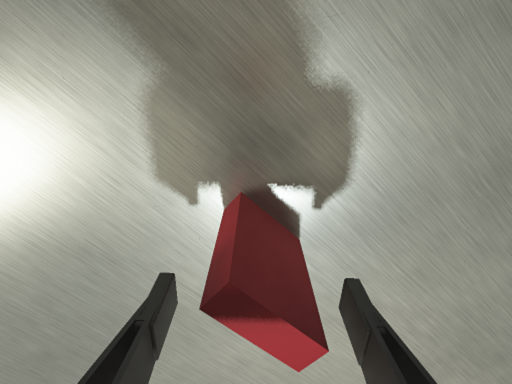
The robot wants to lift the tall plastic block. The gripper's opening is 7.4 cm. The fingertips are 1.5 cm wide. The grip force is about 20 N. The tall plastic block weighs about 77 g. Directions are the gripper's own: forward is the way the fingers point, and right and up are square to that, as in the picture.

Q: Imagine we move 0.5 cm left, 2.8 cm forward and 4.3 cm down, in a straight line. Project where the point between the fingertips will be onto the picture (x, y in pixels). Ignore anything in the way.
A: (247, 312)

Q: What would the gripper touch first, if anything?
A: Nothing
